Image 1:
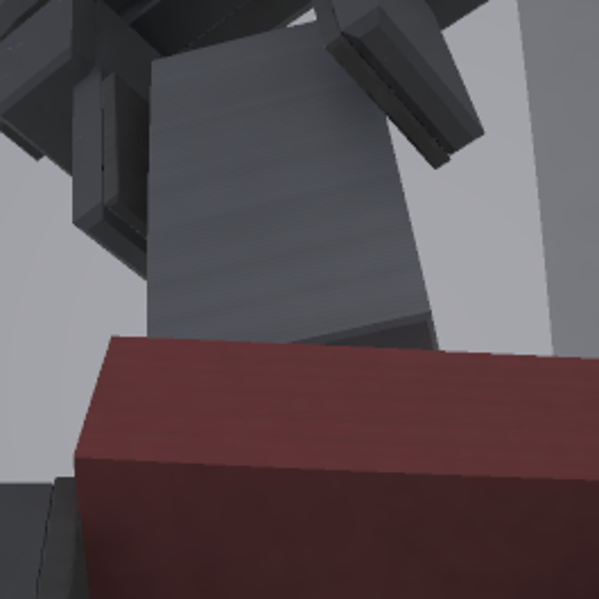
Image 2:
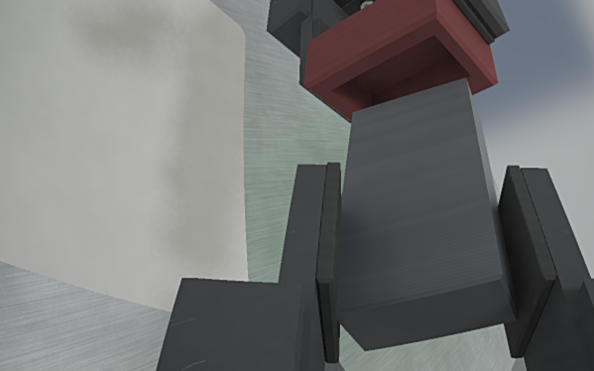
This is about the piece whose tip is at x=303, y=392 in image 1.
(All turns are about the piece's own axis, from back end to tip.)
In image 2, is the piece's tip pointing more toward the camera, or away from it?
away
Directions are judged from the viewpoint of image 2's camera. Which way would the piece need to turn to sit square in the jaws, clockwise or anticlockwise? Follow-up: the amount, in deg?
clockwise, 23.6°
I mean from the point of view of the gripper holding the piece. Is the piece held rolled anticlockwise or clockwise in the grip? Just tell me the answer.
anticlockwise
